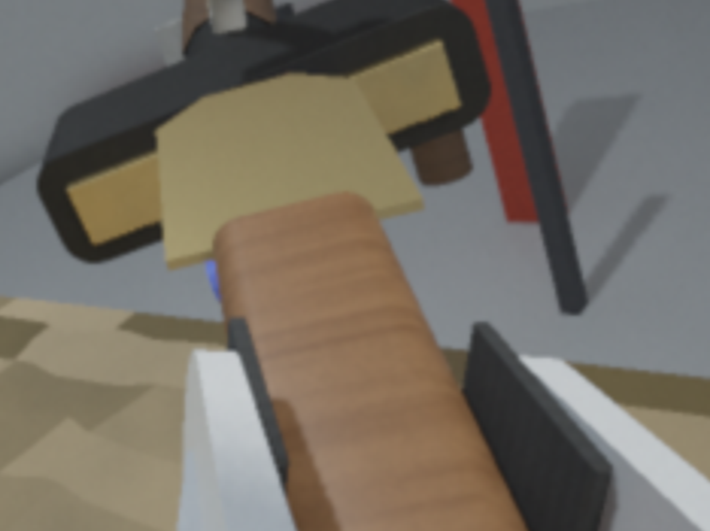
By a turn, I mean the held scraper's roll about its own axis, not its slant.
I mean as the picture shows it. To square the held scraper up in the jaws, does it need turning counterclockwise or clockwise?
clockwise

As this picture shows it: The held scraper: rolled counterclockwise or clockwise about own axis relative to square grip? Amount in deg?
counterclockwise, 18°

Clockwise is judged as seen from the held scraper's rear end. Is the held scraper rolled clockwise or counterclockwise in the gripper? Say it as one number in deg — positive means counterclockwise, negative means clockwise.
18

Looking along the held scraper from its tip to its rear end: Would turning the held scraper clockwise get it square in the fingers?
no
